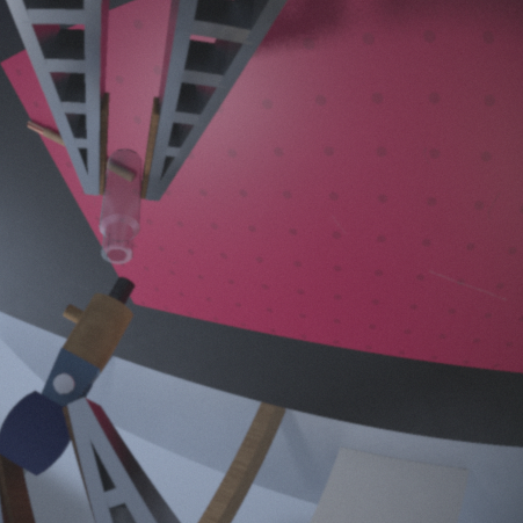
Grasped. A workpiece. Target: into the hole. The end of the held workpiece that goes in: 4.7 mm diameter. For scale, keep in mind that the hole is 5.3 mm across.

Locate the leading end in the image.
(127, 281)

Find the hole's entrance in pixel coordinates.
(117, 255)

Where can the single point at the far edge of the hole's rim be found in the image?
(116, 261)

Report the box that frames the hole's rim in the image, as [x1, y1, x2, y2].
[107, 249, 127, 261]

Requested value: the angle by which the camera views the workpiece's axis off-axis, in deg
69°

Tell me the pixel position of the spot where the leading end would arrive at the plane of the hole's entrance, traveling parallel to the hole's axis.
(129, 252)

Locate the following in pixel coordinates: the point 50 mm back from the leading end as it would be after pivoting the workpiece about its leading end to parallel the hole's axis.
(110, 494)

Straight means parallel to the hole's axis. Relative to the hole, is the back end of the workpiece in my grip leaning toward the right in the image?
No

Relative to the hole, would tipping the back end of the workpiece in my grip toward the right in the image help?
Yes

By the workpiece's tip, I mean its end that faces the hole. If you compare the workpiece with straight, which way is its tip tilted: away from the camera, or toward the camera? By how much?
Toward the camera, 10 degrees

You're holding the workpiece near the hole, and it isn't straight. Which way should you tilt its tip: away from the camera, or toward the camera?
away

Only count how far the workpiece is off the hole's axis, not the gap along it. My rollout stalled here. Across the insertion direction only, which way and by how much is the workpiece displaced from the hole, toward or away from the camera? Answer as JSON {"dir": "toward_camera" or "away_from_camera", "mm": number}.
{"dir": "toward_camera", "mm": 2}

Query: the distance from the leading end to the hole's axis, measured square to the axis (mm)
4 mm
